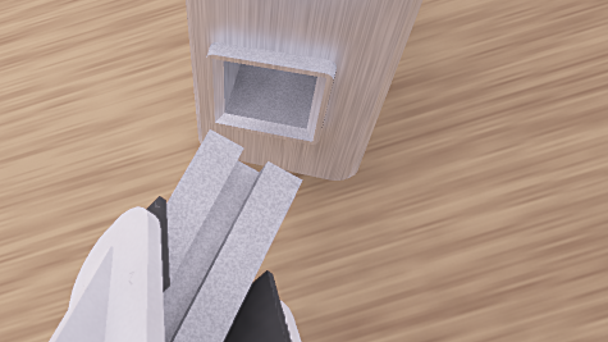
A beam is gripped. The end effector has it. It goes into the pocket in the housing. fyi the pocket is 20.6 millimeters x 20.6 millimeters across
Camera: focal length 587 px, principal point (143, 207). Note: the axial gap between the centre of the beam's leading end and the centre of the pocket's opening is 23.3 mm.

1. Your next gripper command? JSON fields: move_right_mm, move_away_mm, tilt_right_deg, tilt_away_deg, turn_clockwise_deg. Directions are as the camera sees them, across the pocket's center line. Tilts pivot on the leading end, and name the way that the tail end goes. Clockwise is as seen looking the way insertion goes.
{"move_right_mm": 0.4, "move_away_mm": 6.6, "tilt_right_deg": 11, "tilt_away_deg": -1, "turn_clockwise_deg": -16}
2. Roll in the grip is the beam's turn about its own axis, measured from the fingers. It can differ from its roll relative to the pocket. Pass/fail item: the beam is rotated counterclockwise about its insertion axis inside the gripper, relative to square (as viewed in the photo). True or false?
True
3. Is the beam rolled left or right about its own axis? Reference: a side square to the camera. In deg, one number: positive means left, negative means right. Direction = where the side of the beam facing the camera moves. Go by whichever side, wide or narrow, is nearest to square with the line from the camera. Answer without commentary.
-3
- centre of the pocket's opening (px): (265, 102)
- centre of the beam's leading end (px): (241, 174)
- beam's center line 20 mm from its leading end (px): (198, 255)
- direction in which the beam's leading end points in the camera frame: [0.48, -0.81, 0.33]
